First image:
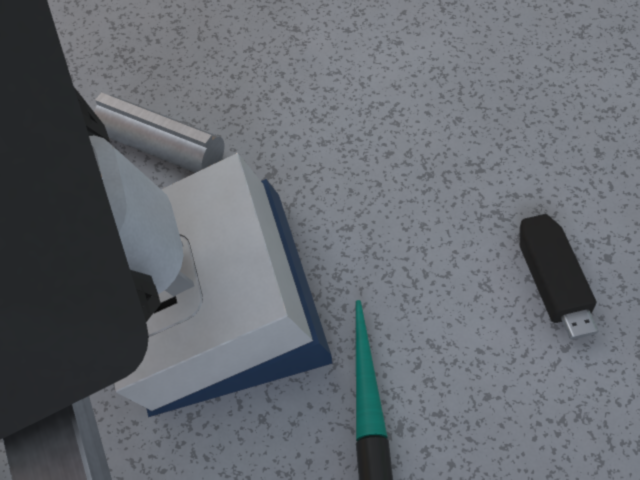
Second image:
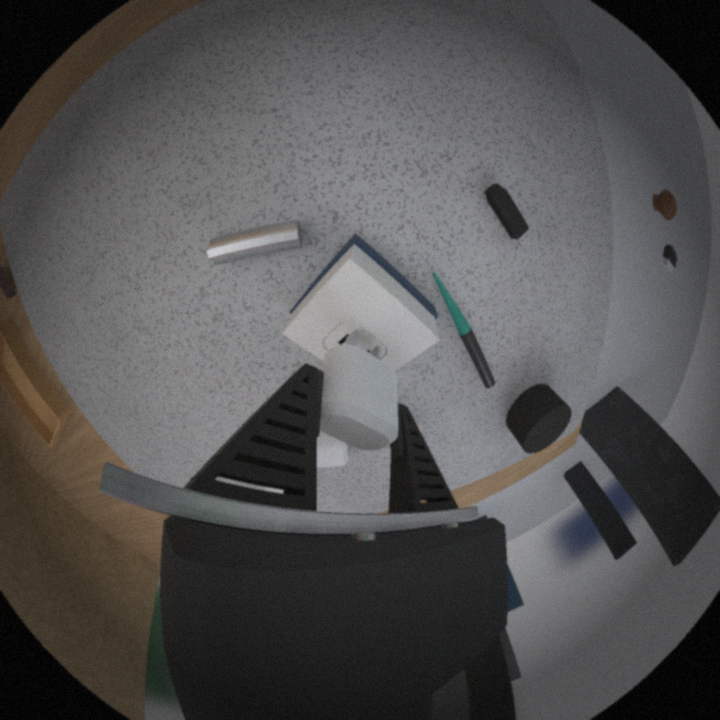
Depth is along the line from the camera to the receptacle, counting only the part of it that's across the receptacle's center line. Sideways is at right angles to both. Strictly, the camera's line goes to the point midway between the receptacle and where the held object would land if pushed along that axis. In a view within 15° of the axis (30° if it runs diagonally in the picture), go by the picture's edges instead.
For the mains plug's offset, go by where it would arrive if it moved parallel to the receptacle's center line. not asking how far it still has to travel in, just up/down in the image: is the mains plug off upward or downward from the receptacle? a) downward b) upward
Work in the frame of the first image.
b
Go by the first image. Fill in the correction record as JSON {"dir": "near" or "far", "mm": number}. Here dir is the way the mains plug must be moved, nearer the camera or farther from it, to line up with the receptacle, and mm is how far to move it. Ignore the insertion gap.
{"dir": "far", "mm": 3}
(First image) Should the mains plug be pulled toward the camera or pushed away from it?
pushed
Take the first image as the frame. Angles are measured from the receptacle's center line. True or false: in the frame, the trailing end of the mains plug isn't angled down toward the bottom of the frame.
False
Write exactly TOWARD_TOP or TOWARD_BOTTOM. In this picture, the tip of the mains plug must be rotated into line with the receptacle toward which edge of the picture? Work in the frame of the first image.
TOWARD_BOTTOM
